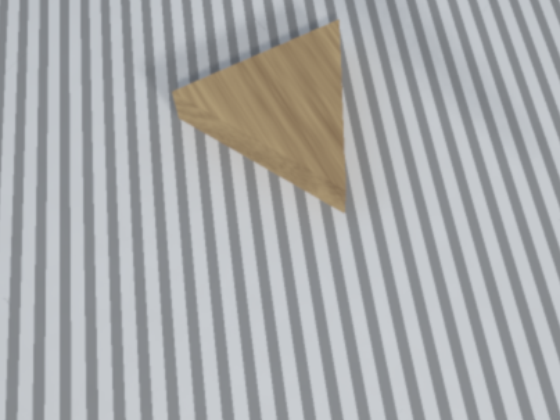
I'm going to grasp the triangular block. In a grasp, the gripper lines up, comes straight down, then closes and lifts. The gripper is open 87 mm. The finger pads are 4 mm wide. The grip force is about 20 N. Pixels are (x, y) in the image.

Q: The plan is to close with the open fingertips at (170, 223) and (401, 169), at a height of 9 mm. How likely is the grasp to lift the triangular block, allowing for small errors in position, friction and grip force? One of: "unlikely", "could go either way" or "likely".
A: could go either way
